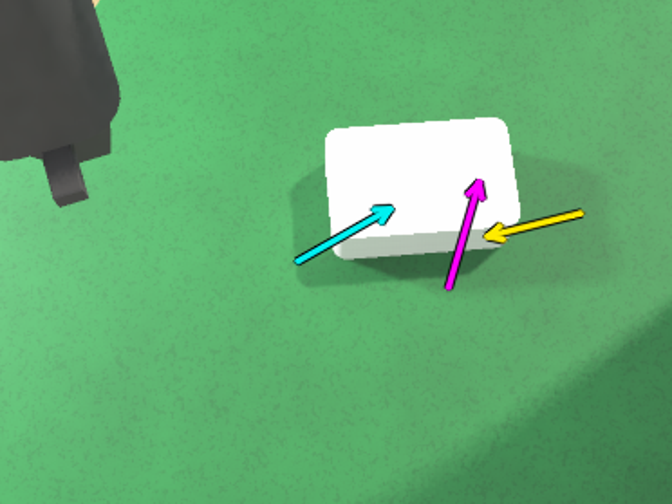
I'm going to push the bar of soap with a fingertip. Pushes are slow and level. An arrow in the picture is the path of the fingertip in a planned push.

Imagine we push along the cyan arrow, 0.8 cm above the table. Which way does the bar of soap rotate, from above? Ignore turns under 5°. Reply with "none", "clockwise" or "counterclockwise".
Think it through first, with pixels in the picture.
The push goes from (297, 261) to (390, 208).
In the picture, it goes mostly right.
The center of mass is at (418, 189). Projected to the push's height, it's at (417, 193).
The push's line passes through the center of mass.
Pushing right, through the center of mass, slides it with almost no turn.
Answer: none
